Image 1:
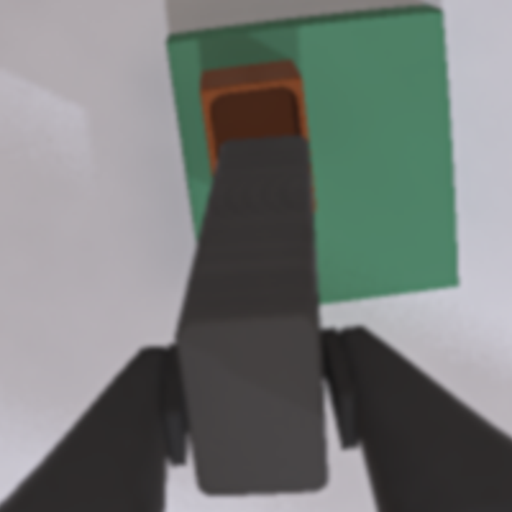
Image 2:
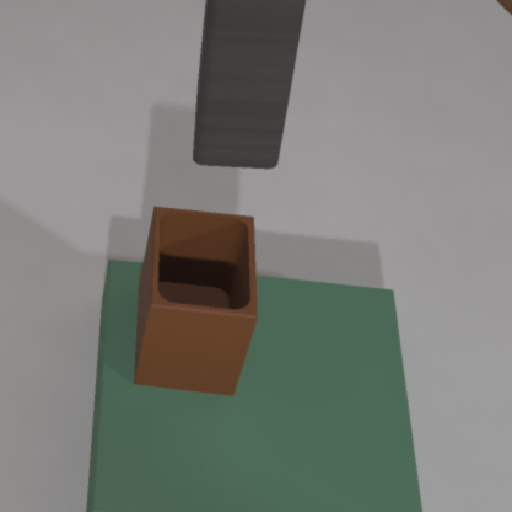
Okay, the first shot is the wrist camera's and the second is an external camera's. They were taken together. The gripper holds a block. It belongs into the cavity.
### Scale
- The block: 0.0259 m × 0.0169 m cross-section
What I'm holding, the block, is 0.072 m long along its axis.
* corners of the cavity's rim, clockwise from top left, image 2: (160, 210), (248, 219), (250, 311), (157, 301)
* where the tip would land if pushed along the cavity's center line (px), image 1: (259, 151)
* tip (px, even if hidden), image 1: (269, 201)
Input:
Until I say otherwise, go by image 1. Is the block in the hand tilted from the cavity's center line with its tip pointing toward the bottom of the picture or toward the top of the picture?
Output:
up
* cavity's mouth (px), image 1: (259, 151)
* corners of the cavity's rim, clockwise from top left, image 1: (206, 95), (296, 84), (309, 205), (223, 216)
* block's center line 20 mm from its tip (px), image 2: (246, 47)
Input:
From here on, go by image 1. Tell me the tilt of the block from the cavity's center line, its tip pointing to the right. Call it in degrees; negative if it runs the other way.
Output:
5
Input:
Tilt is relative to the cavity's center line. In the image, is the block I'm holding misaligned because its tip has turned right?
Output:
Yes
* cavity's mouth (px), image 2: (204, 258)
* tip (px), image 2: (236, 125)
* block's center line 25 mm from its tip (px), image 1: (265, 254)
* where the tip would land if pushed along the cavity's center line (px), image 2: (203, 258)
